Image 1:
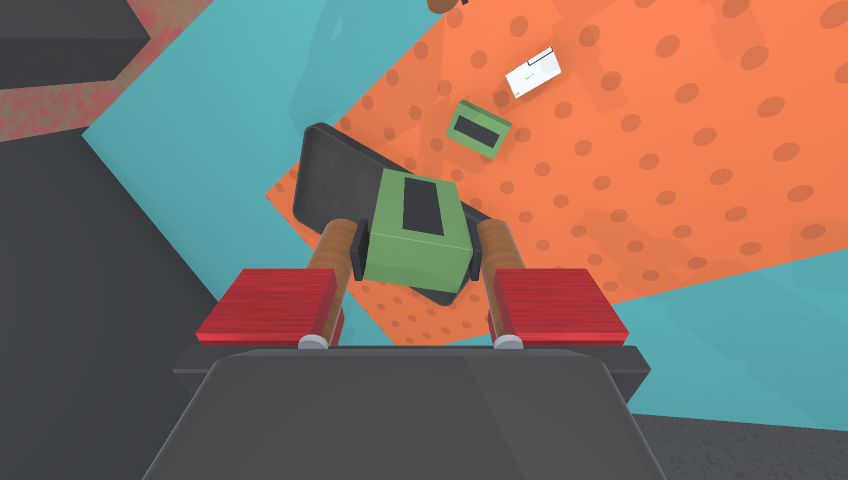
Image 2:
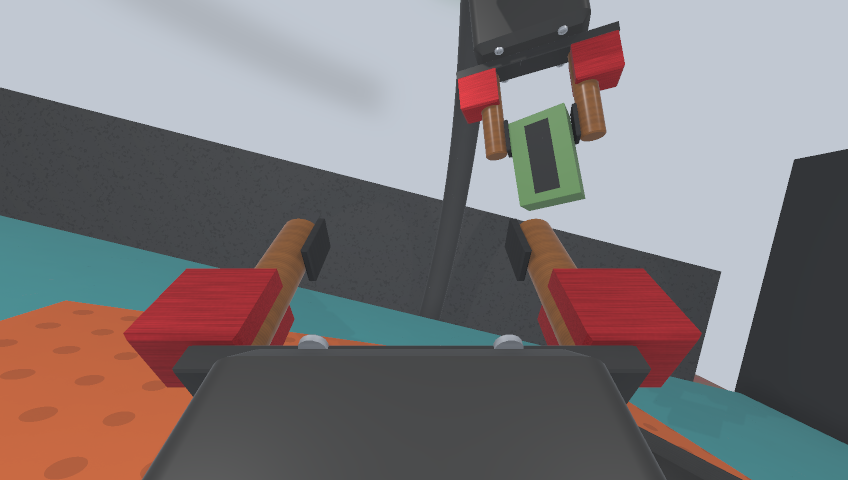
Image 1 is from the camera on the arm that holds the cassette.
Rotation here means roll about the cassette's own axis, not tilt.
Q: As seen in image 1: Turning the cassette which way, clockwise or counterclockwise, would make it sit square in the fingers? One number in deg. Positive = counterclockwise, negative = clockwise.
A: 13
